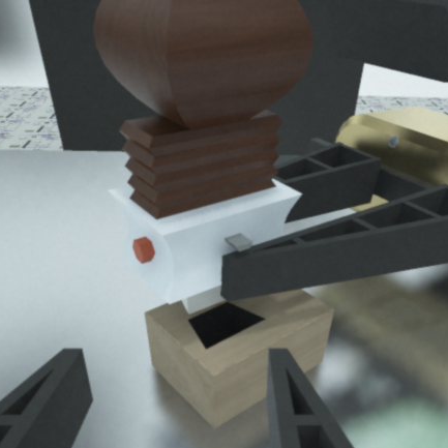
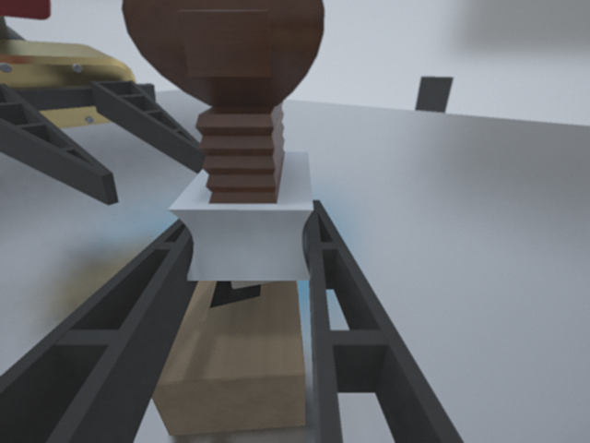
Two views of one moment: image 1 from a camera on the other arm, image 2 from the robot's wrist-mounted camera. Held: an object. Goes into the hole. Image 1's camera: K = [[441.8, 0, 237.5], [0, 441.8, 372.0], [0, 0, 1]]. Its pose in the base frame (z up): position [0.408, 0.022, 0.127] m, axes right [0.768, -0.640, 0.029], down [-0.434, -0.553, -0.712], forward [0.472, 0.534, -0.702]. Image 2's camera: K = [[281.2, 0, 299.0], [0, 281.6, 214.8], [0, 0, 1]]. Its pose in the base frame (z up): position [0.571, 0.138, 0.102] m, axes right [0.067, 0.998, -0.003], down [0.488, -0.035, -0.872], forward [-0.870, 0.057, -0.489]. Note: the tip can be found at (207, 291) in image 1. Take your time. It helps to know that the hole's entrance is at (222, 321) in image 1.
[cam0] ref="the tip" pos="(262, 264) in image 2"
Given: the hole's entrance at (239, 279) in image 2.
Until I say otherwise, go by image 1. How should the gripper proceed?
Turn the object 4 deg anticlockwise, as seen from its top. Shift the object 5.0 mm to the right and 7.9 mm toward the viewer. Then push it straight in.
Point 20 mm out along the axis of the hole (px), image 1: (222, 273)
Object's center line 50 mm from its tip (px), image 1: (204, 142)
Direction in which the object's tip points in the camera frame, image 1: [-0.03, 0.71, 0.70]
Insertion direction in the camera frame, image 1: [-0.03, 0.71, 0.70]
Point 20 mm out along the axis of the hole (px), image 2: (233, 236)
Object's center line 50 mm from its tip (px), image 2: (251, 125)
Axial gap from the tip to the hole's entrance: 7.6 mm
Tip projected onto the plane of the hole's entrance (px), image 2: (263, 279)
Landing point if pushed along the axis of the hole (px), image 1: (208, 308)

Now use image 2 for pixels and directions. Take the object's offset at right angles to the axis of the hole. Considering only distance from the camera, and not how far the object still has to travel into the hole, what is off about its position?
It is too close to the camera

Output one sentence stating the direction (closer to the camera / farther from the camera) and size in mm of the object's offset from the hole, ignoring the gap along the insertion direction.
The object is 2.2 mm closer to the camera.
